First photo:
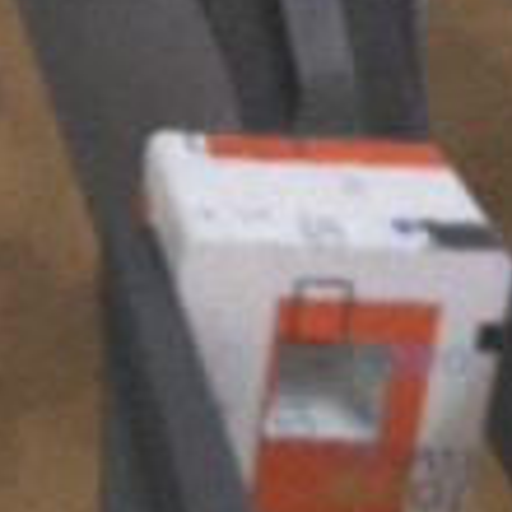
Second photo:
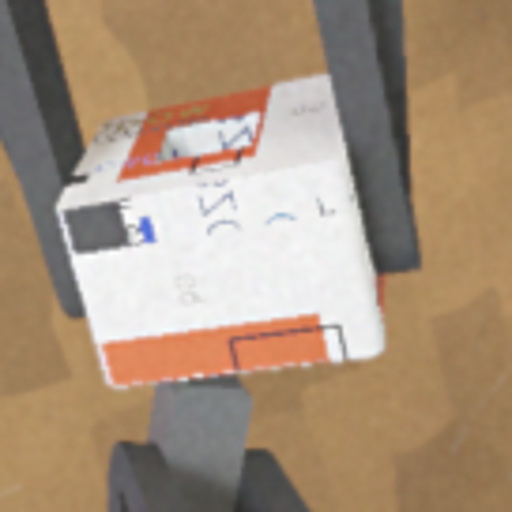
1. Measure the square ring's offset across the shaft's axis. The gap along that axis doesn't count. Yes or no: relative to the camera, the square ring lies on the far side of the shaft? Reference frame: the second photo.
Yes

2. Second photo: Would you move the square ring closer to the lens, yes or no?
Yes

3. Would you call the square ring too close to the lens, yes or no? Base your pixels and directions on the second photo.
No

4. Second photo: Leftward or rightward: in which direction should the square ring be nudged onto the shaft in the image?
Leftward

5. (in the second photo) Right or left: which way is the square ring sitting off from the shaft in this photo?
right

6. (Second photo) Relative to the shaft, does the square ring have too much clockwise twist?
Yes.

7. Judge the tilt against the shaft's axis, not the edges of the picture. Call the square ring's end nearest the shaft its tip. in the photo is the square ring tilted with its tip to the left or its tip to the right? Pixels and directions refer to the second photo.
right

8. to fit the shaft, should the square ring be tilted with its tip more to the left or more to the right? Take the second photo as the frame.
left
